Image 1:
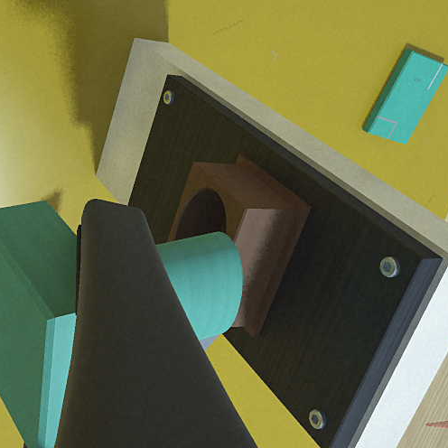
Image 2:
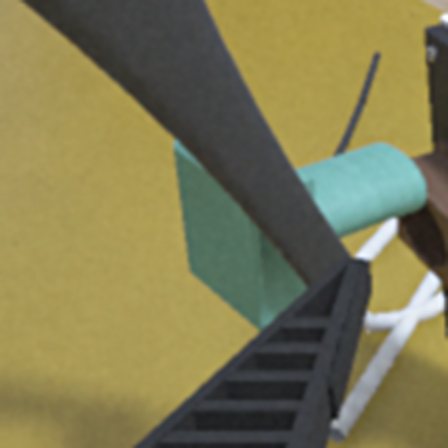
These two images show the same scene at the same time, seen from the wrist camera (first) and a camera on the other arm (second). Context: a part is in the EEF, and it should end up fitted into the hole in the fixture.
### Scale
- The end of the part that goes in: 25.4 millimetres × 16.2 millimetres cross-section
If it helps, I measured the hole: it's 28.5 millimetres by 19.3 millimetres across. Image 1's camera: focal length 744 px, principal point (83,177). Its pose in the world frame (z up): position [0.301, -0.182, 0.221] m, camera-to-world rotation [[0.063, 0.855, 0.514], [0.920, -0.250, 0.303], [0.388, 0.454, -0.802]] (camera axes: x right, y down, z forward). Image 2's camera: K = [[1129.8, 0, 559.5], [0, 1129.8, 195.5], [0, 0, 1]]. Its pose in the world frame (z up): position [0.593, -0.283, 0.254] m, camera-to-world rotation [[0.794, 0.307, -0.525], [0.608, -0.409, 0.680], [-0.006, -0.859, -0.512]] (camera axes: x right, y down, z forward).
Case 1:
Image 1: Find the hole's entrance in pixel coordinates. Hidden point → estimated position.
(196,243)
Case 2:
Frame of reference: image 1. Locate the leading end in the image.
(221,282)
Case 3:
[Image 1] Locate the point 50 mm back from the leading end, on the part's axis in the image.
(10,335)
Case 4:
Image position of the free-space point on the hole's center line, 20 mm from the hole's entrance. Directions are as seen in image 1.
(125,243)
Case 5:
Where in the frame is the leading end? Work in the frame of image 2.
(399,174)
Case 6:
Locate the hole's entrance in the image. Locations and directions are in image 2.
(421,228)
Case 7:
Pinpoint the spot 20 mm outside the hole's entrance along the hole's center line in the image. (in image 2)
(351,252)
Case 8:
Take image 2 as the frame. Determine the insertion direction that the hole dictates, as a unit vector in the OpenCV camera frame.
[0.83, -0.29, 0.47]
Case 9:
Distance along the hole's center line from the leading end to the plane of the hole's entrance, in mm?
4.5 mm
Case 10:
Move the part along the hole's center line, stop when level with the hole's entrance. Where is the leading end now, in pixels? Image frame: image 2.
(415,169)
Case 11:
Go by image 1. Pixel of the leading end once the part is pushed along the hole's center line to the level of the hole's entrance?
(237,282)
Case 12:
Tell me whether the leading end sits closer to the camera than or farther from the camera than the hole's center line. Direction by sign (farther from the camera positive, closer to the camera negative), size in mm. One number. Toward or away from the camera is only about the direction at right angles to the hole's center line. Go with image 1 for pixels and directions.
-15.0
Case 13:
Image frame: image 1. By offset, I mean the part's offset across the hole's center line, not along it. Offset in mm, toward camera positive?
15.0 mm
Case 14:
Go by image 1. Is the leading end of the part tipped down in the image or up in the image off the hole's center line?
Up
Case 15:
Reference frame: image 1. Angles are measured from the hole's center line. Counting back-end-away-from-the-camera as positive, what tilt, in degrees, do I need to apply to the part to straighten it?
-2 degrees
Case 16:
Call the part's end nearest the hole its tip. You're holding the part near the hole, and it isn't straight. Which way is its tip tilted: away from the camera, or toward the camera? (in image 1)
toward
